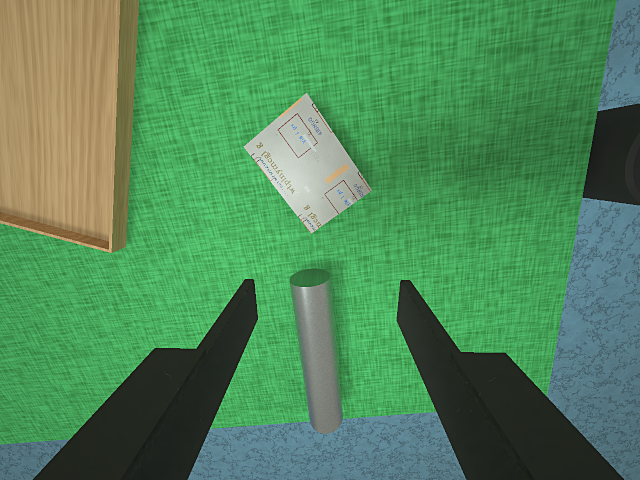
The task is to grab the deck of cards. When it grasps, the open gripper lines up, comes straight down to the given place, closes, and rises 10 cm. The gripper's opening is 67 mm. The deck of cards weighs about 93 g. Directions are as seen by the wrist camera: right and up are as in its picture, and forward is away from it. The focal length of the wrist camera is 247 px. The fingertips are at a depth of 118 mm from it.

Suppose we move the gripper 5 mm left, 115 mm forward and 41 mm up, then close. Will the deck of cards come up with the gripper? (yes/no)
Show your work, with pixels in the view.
Open fingertips: [282, 226] and [353, 226]
Their height above the table: 11 mm
Way in: clear.
The fingers overlap it by 7 mm from their tips.
They meet a corner or a slope.
That's too steep for friction to hold.
Answer: no

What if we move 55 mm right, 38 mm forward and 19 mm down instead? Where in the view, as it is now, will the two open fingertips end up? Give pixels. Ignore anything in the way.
[359, 314] and [466, 315]

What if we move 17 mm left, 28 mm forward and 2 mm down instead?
[240, 290] and [353, 290]

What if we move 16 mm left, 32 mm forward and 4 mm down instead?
[244, 292] and [355, 293]

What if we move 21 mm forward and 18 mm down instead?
[266, 321] and [385, 322]
